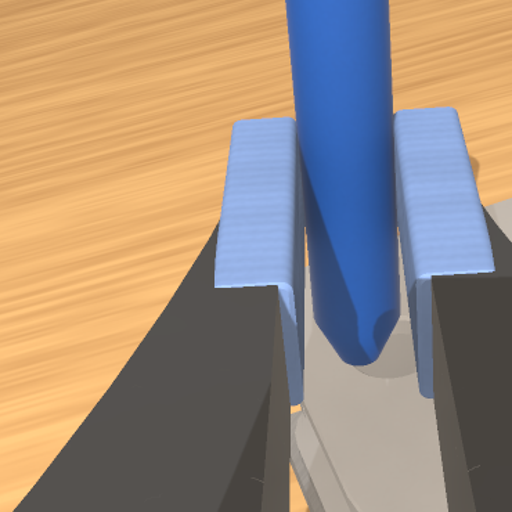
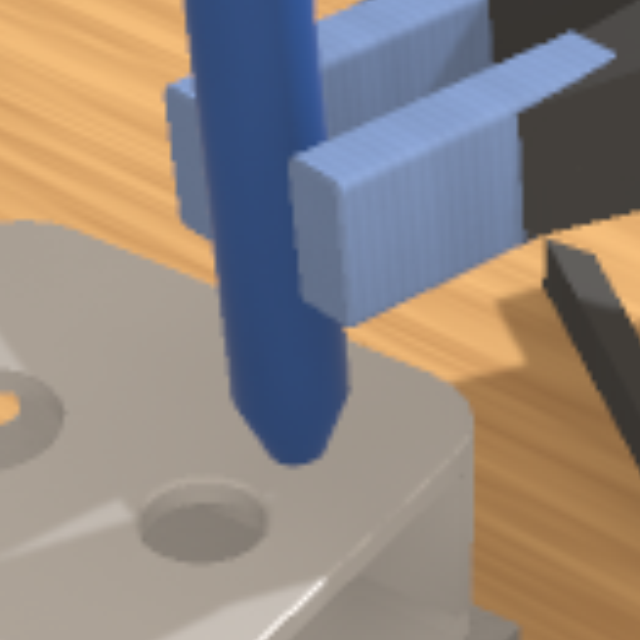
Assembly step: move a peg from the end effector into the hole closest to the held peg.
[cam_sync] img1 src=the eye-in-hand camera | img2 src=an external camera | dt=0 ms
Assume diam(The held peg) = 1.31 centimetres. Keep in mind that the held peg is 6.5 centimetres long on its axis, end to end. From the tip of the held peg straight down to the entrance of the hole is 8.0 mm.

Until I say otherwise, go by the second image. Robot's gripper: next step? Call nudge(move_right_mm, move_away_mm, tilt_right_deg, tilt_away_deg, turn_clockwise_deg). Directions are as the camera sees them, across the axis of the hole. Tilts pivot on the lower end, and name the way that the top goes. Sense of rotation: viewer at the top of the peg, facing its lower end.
nudge(-10.6, -1.8, 4, -4, 0)
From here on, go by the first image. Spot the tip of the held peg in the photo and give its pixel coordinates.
(359, 352)
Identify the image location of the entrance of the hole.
(392, 345)
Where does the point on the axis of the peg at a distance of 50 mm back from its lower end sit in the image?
(340, 53)
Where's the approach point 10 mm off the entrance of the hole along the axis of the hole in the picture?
(384, 297)
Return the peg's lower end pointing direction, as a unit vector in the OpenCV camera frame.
[0.07, 0.87, 0.49]
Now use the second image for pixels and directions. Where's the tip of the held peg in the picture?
(297, 449)
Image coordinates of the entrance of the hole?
(203, 519)
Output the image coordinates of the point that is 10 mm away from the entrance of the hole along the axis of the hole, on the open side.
(199, 448)
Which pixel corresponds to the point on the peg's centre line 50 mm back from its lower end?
(253, 41)
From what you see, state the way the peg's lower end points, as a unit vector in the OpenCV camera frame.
[0.07, 0.80, 0.59]
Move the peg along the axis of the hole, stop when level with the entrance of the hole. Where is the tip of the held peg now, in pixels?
(298, 505)
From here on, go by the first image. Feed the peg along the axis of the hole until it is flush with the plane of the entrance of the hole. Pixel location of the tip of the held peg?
(367, 390)
